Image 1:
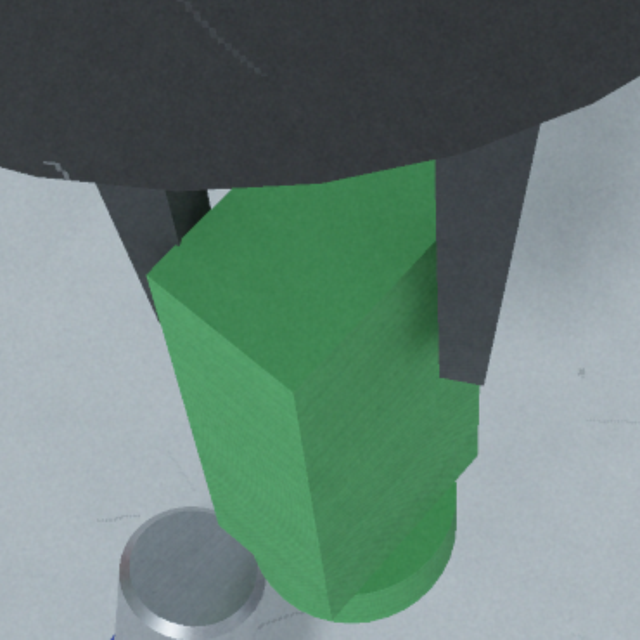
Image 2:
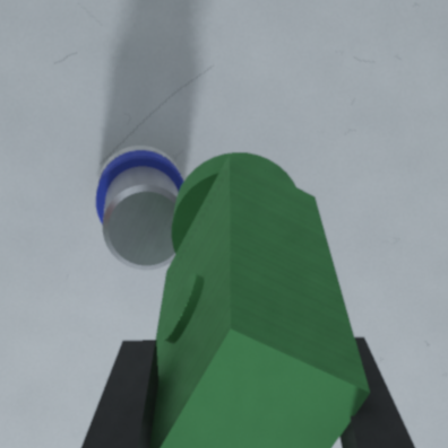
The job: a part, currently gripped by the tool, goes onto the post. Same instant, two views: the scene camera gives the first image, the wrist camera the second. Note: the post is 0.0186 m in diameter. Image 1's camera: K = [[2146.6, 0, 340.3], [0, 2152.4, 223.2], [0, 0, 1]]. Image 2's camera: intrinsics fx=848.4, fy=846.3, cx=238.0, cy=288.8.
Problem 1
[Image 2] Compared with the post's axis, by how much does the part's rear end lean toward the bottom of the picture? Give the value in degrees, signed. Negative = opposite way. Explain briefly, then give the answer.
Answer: Leading end at [238, 213]
50 mm back along its center line: [242, 332]
If it were straight, that would be at [284, 273]
The difference has a component of 60.4 px toward the bottom of the picture
At about 6.67 px/mm, that's 60.4 / 6.67 = 9.1 mm
Its rear end leans asin(9.1 / 50) = 10° that way, so its leading end points toward the top of the picture
So: 10

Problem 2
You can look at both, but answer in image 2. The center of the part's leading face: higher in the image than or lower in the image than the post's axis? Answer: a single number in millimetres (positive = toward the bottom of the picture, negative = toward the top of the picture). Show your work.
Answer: Leading end at [238, 213], post at [146, 229]
Gap along the axis ≈ 12.8 mm
Pushed straight on, it lands at [230, 203]
Its miss has a component of 23.9 px toward the top of the picture
Scale that way ≈ 4.64 px/mm
Offset = 23.9 / 4.64 = 5.2 mm
So: -5.2

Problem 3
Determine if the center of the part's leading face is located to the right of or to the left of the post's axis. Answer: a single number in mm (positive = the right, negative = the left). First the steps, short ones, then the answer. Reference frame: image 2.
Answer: Leading end at [238, 213], post at [146, 229]
Gap along the axis ≈ 12.8 mm
Pushed straight on, it lands at [230, 203]
Its miss has a component of 84.6 px to the right
Scale that way ≈ 4.7 px/mm
Offset = 84.6 / 4.7 = 18.0 mm
So: 18.0

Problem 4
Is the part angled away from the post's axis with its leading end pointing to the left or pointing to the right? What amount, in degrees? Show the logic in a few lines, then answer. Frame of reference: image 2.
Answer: Leading end at [238, 213]
50 mm back along its center line: [242, 332]
If it were straight, that would be at [284, 273]
The difference has a component of 40.5 px to the left
At about 6.88 px/mm, that's 40.5 / 6.88 = 5.9 mm
Its rear end leans asin(5.9 / 50) = 7° that way, so its leading end points to the right
So: Right, 7°
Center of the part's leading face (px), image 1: [352, 523]
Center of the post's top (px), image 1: [193, 567]
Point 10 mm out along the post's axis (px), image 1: [198, 530]
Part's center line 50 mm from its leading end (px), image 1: [332, 357]
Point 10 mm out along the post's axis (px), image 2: [147, 238]
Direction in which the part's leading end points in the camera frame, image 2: [-0.01, -0.43, 0.90]
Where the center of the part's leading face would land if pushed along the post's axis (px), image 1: [341, 570]
